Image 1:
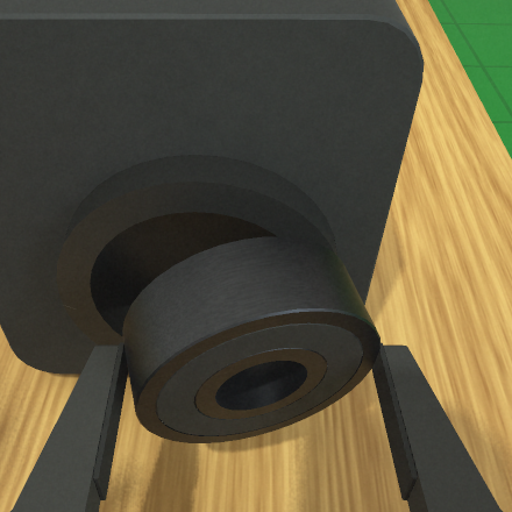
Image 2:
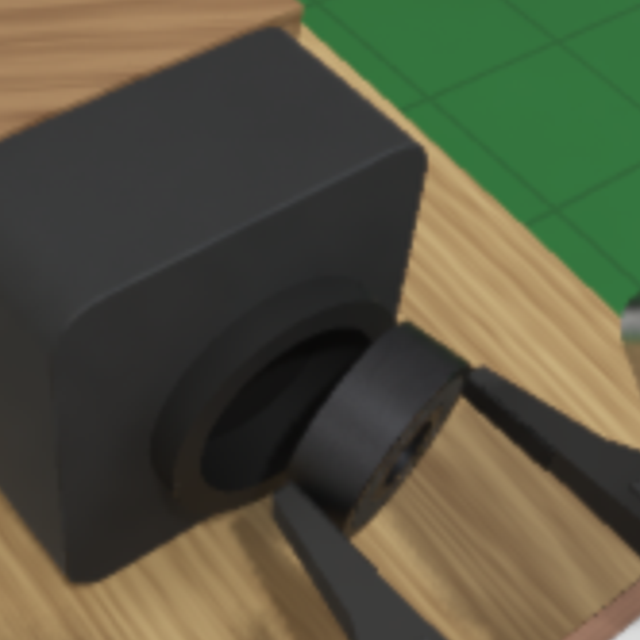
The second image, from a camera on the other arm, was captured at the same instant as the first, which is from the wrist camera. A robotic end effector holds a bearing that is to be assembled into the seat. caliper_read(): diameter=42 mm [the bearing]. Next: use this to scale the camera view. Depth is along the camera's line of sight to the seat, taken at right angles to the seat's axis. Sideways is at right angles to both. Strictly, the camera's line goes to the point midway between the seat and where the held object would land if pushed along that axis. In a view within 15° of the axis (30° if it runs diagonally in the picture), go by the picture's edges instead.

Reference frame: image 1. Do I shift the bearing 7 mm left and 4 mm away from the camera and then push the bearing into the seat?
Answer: Not yet. Tilt the bearing's back end 15° left and 6° towards the camera, pivoting on its leading end. Then make that move, and guide it straight in.
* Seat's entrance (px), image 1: (200, 296)
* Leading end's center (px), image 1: (239, 317)
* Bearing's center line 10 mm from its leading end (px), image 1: (254, 364)
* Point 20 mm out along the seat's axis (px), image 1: (195, 383)
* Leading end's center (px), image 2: (347, 410)
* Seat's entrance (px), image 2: (289, 411)
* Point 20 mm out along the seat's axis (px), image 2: (355, 481)
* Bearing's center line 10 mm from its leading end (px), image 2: (389, 440)
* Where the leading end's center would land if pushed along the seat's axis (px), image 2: (321, 383)
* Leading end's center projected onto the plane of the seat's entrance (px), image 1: (238, 285)
